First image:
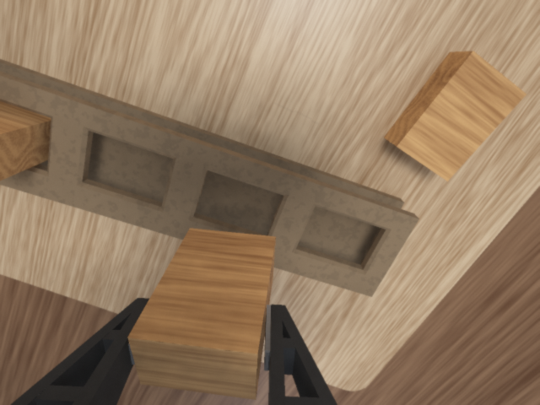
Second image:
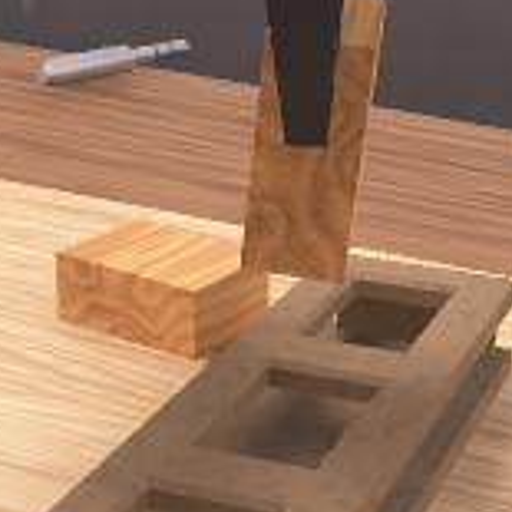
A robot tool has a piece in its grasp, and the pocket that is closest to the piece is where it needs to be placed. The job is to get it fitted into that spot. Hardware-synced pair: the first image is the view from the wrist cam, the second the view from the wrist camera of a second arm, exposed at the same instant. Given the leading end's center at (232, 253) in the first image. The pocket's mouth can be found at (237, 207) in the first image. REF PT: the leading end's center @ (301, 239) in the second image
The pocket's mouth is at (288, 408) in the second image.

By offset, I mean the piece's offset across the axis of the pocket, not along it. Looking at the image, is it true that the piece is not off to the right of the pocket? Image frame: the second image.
No
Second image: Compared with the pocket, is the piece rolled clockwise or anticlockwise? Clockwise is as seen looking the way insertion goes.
anticlockwise
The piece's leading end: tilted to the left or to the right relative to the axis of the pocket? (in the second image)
left
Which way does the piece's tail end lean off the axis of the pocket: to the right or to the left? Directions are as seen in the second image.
right
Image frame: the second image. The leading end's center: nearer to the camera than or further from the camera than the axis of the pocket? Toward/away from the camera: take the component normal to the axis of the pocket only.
further
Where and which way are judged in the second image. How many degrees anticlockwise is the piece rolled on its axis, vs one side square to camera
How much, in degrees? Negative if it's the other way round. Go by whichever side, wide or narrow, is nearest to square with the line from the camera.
-3
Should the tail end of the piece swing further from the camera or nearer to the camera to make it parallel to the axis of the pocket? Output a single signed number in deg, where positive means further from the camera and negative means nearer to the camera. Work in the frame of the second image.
6
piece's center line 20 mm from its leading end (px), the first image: (218, 298)
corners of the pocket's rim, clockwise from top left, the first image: (206, 171), (284, 196), (266, 241), (192, 218)
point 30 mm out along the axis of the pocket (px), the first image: (228, 245)
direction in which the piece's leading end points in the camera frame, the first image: [0.11, -0.50, 0.86]
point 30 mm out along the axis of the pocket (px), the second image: (289, 253)
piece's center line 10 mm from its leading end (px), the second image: (307, 187)
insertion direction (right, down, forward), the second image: [-0.05, 0.95, 0.30]
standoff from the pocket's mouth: 32.1 mm
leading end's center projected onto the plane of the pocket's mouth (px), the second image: (299, 404)
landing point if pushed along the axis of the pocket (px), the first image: (241, 211)
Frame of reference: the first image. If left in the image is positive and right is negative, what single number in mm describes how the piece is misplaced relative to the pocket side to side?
-2.1 mm
